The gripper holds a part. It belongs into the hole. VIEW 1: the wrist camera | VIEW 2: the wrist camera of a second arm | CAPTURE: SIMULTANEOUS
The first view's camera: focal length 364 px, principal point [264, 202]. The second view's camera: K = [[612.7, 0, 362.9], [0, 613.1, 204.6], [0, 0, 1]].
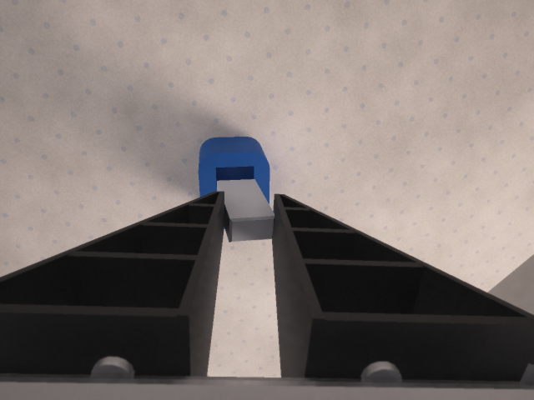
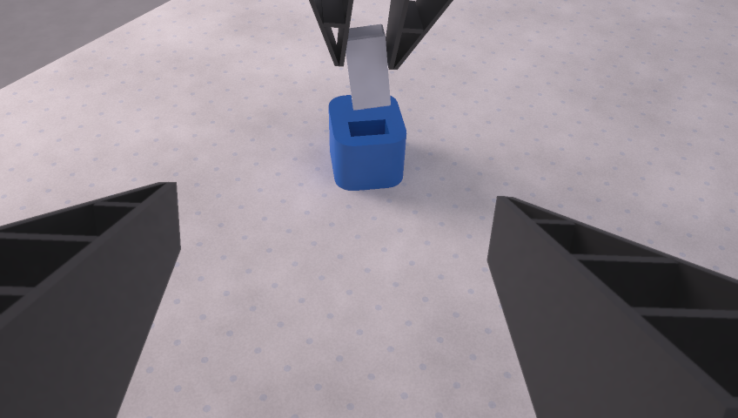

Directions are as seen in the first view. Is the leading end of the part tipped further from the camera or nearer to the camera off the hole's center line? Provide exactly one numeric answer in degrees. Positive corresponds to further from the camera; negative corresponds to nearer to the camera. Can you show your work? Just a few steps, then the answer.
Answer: If it were straight, the part would be seen about 24° from end-on
It's seen about 27° from end-on
Its back end leans 27 - 24 = 3° further from the camera, so its leading end points nearer to the camera
Final answer: -3

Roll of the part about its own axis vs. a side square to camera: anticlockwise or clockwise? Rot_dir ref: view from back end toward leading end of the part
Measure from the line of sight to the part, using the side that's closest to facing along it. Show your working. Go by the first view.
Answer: Across its leading end, its midline runs from [218, 190] to [252, 188]
Square to the camera, that would run from [219, 196] to [251, 182]
So it's rolled about 23° clockwise
Final answer: Clockwise

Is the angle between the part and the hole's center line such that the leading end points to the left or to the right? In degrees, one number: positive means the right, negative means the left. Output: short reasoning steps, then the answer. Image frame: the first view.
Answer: Leading end at [235, 189]
30 mm back along its center line: [252, 228]
If it were straight, that would be at [241, 226]
The difference has a component of 9.8 px to the right
At about 3.11 px/mm, that's 9.8 / 3.11 = 3.2 mm
Its back end leans asin(3.2 / 30) = 6° that way, so its leading end points to the left
Final answer: -6

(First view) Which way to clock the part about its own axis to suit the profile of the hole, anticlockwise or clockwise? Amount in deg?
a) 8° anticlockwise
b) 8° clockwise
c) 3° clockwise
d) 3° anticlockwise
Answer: d
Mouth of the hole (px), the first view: [235, 177]
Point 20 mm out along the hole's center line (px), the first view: [238, 197]
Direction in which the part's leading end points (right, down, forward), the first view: [-0.25, -0.45, 0.86]
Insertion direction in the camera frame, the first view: [-0.14, -0.43, 0.89]
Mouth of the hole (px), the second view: [368, 127]
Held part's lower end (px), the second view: [371, 102]
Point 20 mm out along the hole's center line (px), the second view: [369, 86]
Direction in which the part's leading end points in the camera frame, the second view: [0.10, 0.73, 0.68]
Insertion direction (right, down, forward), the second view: [-0.02, 0.72, 0.70]
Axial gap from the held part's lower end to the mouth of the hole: 12.4 mm
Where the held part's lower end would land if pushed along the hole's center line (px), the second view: [370, 127]
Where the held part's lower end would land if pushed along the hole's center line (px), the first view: [233, 178]
